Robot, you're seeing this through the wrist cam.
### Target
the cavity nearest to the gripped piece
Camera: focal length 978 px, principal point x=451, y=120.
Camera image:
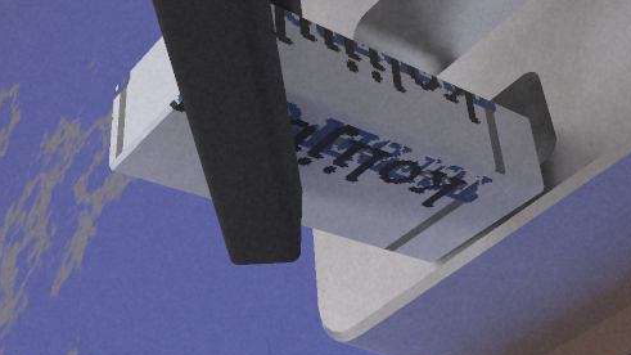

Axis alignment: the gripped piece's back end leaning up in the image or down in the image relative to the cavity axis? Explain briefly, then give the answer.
Tip at x=480, y=192
50 mm back along its center line: x=208, y=93
If it were straight, that would be at x=219, y=68
The difference has a component of 28.1 px down in the image
At about 7.6 px/mm, that's 28.1 / 7.6 = 3.7 mm
Its back end leans asin(3.7 / 50) = 4° that way, so its tip points up in the image
Answer: down

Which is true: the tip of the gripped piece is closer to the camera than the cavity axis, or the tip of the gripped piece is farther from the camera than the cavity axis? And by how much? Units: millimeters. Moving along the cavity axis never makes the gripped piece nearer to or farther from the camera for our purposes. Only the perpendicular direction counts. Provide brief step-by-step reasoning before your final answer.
Tip at x=480, y=192, cavity at x=479, y=156
Gap along the axis ≈ 1.1 mm
Pushed straight in, it lands at x=485, y=194
Its miss has a component of 22.3 px closer to the camera
Scale that way ≈ 3.89 px/mm
Offset = 22.3 / 3.89 = 5.7 mm
Answer: closer, 5.7 mm

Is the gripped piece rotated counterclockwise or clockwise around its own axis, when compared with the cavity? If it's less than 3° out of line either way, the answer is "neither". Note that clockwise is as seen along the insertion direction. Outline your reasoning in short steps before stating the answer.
Across its tip, its midline runs from x=474, y=160 to x=486, y=226
Matched to the cavity, that would run from x=472, y=161 to x=488, y=225
So it's rolled about 4° clockwise
Answer: clockwise

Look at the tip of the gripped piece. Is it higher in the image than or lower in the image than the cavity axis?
lower
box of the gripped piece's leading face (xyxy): [424, 121, 544, 260]
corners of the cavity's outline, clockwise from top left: x=410, y=162, x=535, y=64, x=560, y=149, x=423, y=246
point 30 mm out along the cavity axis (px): x=341, y=86
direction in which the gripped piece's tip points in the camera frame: [0.73, 0.30, 0.61]
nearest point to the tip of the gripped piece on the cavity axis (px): x=474, y=154
